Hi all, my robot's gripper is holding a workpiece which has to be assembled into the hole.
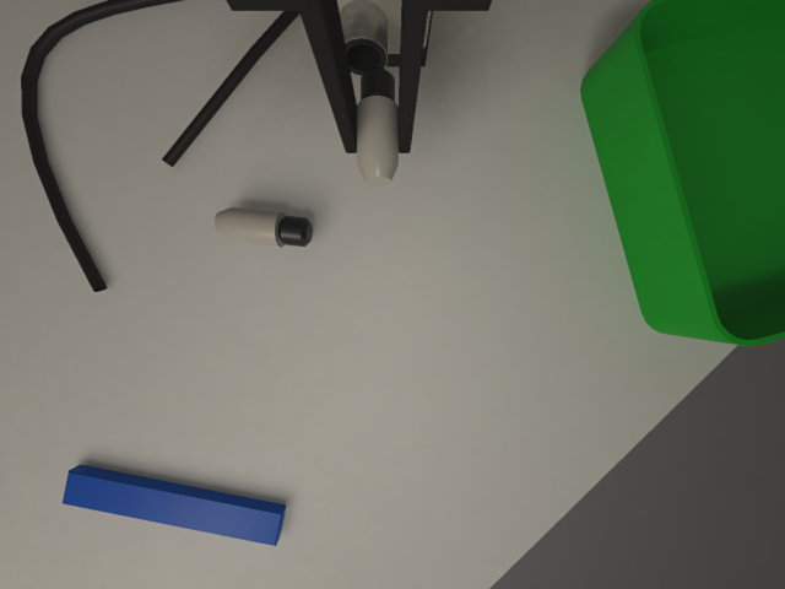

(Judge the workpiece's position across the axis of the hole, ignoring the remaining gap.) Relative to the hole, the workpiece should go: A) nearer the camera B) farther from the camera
B
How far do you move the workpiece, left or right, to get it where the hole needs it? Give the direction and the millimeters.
6.2 mm left
